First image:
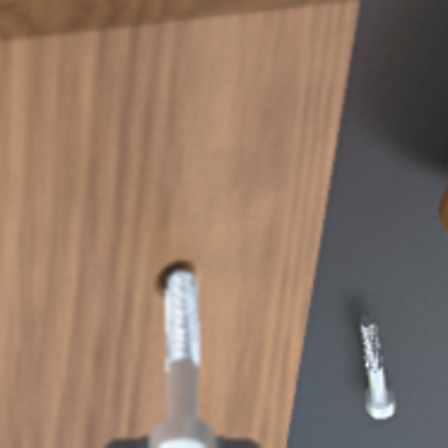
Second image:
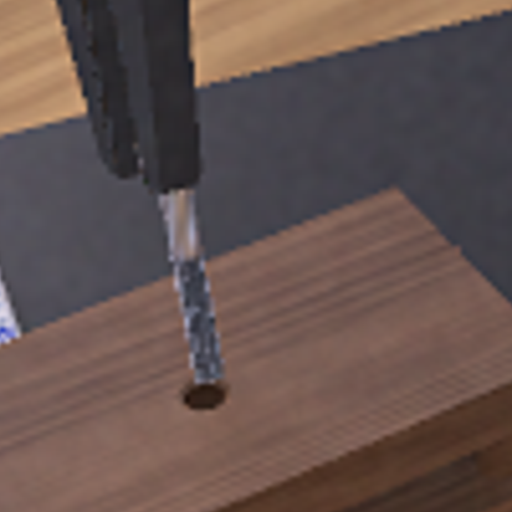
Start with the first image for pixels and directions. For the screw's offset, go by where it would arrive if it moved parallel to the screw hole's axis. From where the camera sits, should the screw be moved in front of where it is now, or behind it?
behind
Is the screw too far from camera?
No
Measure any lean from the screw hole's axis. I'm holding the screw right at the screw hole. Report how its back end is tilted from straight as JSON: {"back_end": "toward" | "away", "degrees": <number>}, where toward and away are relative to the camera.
{"back_end": "toward", "degrees": 14}
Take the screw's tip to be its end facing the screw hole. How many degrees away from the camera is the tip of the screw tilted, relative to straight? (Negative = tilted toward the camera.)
14°
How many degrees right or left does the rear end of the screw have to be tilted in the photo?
15° right.
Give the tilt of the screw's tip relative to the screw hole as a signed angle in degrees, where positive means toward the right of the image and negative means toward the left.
+15°
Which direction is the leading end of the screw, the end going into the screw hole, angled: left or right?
right
